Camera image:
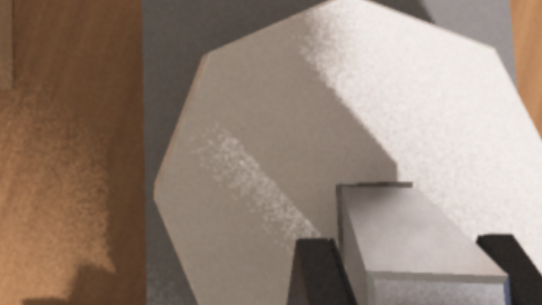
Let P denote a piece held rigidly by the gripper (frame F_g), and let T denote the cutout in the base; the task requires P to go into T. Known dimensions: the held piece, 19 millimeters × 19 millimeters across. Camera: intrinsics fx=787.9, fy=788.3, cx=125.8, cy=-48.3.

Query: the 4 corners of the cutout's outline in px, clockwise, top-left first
x=335, y=182, x=413, y=181, x=418, y=262, x=339, y=263

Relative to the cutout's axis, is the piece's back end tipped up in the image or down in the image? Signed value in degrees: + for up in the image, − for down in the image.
0

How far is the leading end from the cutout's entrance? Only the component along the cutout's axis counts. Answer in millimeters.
4 mm

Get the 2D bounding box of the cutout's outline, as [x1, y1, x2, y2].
[335, 181, 418, 263]

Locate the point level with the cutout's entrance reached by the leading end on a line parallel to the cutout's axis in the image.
x=376, y=222

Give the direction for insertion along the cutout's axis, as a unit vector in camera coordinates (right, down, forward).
[0.05, 0.15, 0.99]

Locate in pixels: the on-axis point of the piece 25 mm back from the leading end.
x=391, y=245

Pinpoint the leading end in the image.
x=381, y=225

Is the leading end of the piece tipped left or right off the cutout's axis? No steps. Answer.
right

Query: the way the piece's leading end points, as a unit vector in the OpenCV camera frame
[0.22, 0.16, 0.96]

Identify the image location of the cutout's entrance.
x=376, y=222

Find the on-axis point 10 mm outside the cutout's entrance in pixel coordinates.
x=387, y=229

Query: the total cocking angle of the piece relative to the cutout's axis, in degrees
10
